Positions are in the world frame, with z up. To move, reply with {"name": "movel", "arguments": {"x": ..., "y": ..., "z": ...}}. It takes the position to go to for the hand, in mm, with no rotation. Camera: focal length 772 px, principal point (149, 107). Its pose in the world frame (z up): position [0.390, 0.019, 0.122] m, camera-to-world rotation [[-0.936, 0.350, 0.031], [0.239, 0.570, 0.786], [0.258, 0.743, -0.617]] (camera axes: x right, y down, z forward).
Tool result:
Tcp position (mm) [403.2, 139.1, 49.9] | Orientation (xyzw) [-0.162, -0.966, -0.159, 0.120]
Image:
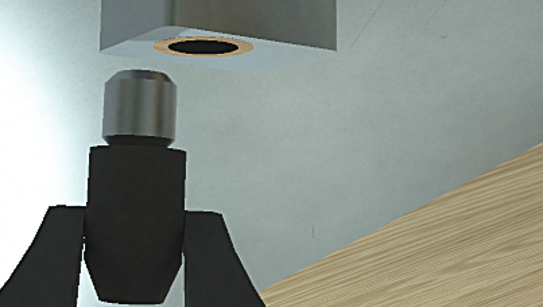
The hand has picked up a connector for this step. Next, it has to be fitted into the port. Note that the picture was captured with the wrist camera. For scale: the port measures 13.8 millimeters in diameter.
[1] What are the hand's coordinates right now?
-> [403.2, 139.1, 49.9]
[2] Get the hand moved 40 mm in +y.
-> {"name": "movel", "arguments": {"x": 403.2, "y": 179.1, "z": 49.9}}
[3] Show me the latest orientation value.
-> [-0.162, -0.966, -0.159, 0.120]
